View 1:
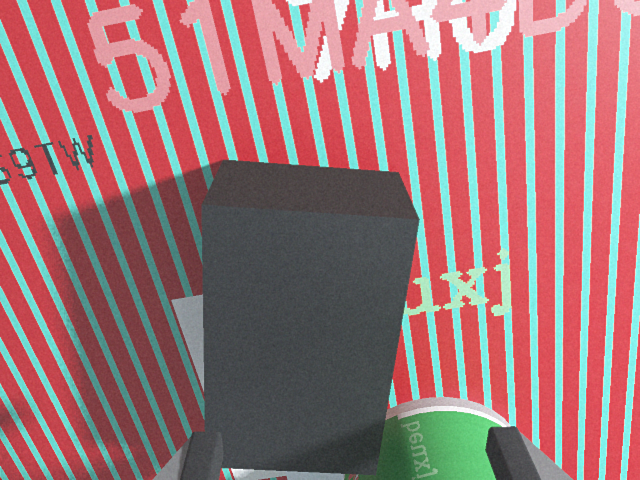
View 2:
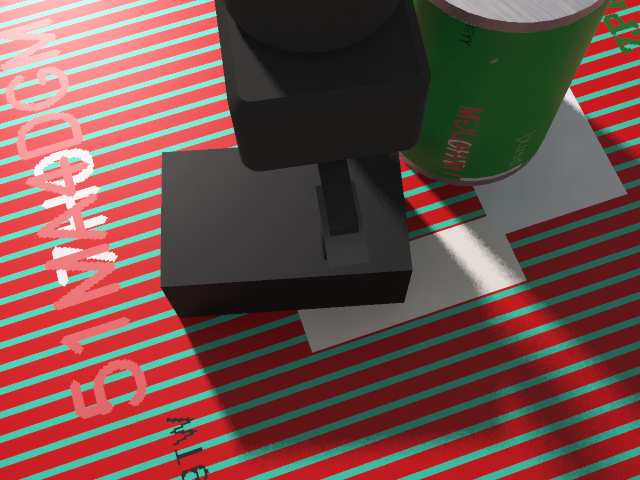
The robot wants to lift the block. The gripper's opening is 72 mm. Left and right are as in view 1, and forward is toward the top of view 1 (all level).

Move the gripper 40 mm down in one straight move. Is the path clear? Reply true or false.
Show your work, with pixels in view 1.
Path of the gripper's tip: (354, 440) to (346, 351)
Height above the table: 54 mm to 14 mm
After 16 mm, a finger hits the block at (226, 390).
Answer: false

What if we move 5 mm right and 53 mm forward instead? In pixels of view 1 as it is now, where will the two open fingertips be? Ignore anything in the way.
(227, 273) and (537, 268)

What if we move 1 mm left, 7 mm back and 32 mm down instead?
(234, 385) and (451, 381)

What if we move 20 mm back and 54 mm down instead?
(247, 373) and (438, 370)

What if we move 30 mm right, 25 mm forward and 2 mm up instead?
(333, 373) and (618, 368)

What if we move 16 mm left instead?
(163, 443) and (427, 439)

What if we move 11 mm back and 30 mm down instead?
(238, 400) and (456, 396)
